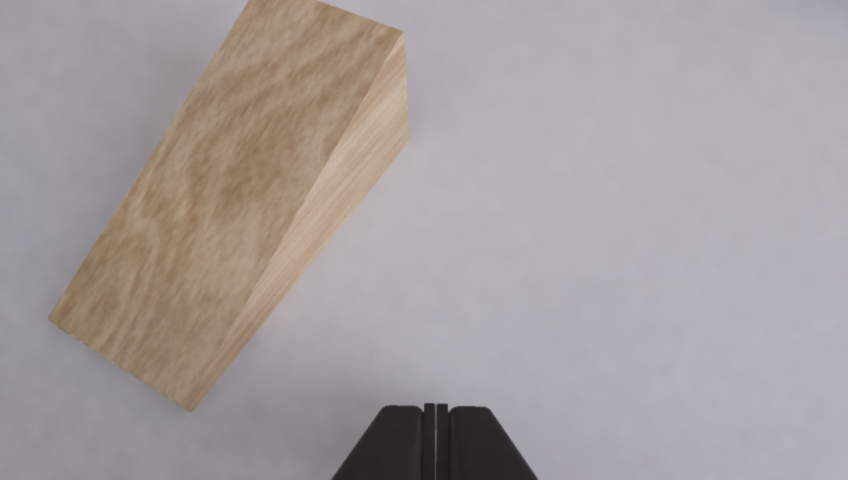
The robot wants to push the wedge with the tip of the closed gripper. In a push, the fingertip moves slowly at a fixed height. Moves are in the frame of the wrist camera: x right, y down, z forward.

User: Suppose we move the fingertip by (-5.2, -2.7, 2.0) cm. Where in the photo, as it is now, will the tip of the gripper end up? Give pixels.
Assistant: (169, 267)

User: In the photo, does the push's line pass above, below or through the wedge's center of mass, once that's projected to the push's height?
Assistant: Below it

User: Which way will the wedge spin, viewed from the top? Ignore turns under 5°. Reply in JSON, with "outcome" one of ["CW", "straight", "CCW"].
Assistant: {"outcome": "CW"}
